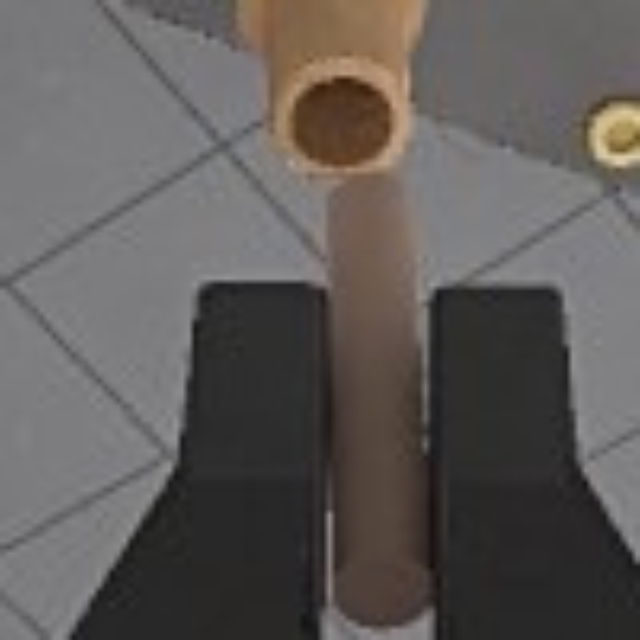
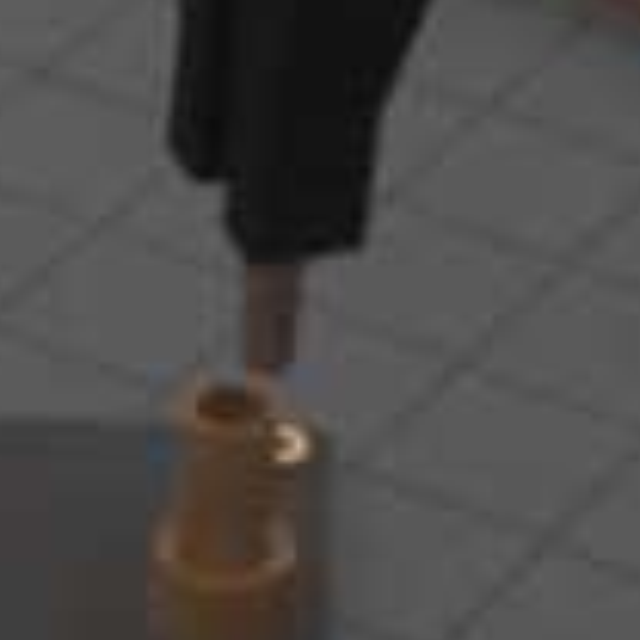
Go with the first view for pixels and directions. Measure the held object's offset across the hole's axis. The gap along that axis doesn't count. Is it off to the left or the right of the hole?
right
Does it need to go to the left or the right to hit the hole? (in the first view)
left
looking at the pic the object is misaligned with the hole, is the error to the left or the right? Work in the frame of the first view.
to the right
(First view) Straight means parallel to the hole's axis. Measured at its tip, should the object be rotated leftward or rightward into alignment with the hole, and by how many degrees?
Leftward, 2°
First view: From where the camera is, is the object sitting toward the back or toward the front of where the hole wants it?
back
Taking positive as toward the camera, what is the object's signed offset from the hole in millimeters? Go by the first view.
-4.3 mm
